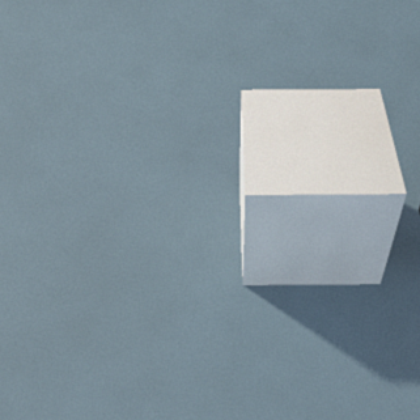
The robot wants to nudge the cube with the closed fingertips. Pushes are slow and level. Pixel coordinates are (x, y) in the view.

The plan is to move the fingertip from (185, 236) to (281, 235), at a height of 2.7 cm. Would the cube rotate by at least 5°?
Yes.
